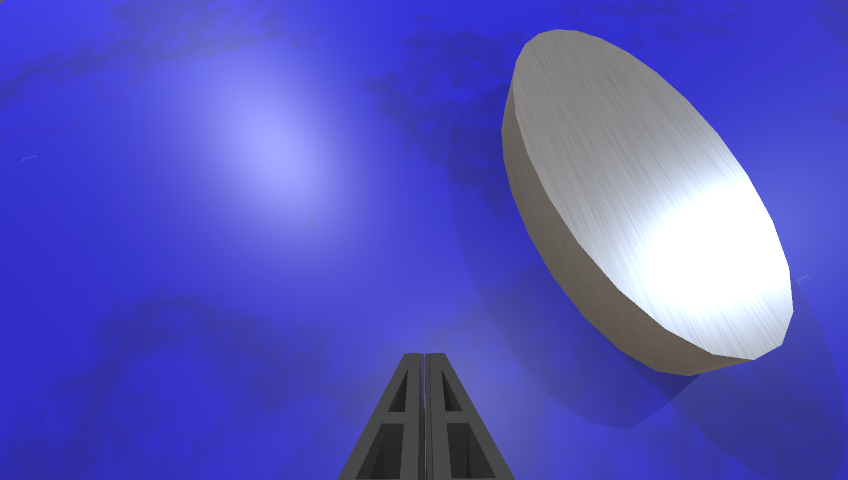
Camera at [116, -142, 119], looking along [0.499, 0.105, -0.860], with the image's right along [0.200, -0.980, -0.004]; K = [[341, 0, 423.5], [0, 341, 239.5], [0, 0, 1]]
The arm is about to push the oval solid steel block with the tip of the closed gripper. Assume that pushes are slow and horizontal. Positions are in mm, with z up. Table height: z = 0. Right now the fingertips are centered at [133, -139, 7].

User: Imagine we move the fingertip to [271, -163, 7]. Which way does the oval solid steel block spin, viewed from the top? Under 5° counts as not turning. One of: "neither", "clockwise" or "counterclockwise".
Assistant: clockwise

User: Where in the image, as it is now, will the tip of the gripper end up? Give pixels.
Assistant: [527, 100]

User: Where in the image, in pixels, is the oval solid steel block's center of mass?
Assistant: [608, 166]

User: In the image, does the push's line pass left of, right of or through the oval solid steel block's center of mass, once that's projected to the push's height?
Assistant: Left of it

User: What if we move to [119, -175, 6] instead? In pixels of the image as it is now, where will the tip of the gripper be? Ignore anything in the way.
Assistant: [542, 456]

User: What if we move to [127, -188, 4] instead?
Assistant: [585, 436]

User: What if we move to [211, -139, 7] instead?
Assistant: [461, 183]
